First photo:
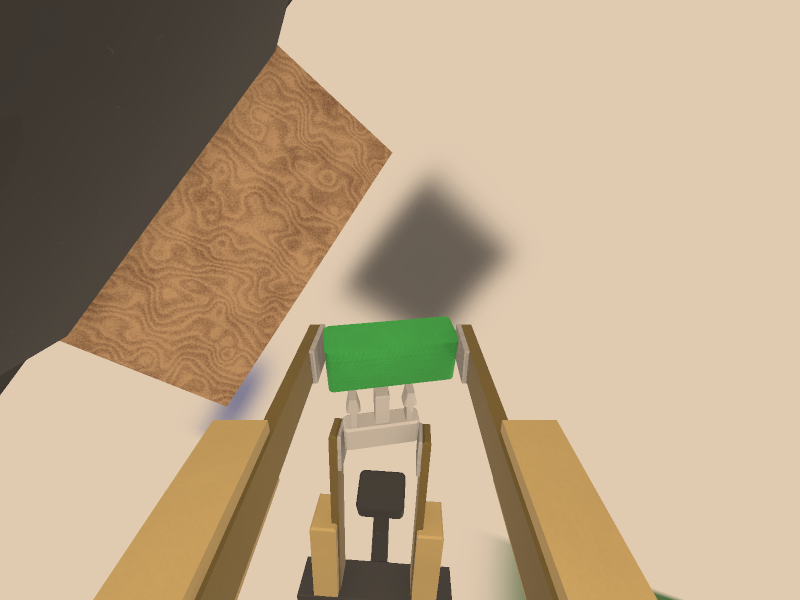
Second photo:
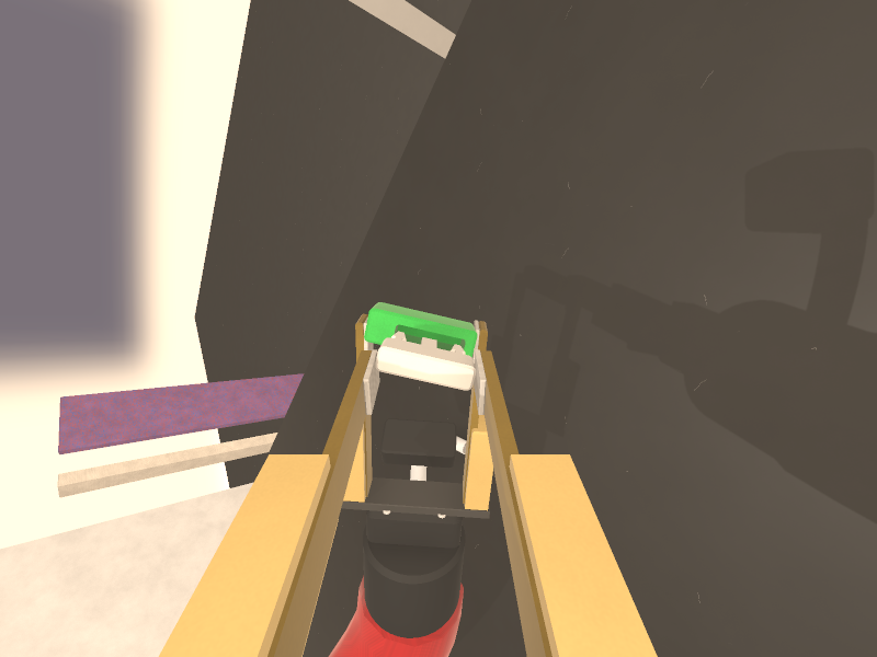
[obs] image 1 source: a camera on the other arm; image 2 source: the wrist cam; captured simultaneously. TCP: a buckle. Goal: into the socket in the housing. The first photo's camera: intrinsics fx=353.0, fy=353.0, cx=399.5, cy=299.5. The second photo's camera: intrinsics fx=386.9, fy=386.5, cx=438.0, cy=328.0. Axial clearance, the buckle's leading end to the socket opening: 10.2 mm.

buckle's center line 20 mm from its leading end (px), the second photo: [426, 357]
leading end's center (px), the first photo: [381, 390]
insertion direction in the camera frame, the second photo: [0.00, -0.20, 0.98]
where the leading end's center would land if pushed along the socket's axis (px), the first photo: [381, 375]
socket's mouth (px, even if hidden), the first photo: [380, 375]
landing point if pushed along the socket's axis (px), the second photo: [428, 340]
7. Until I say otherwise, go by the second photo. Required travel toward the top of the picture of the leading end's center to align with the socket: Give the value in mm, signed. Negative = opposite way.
0
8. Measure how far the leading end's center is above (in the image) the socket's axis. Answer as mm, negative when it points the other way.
0
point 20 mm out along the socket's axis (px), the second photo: [428, 350]
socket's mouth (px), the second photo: [429, 340]
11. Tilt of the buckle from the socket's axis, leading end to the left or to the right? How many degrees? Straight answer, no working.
0 degrees
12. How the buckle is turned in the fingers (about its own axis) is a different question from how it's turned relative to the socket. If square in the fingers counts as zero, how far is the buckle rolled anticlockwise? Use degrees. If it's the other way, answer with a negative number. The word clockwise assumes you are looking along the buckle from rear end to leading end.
-13
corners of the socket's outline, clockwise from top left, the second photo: [396, 323], [466, 339], [462, 356], [392, 340]
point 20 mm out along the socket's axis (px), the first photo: [380, 404]
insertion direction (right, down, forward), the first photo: [0.03, -0.82, -0.57]
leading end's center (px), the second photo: [427, 345]
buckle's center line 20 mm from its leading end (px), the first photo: [381, 418]
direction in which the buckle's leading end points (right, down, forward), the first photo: [0.03, -0.82, -0.57]
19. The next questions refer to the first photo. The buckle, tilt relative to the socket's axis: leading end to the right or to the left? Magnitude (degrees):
0 degrees
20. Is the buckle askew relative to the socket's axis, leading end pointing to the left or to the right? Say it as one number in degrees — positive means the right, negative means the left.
0
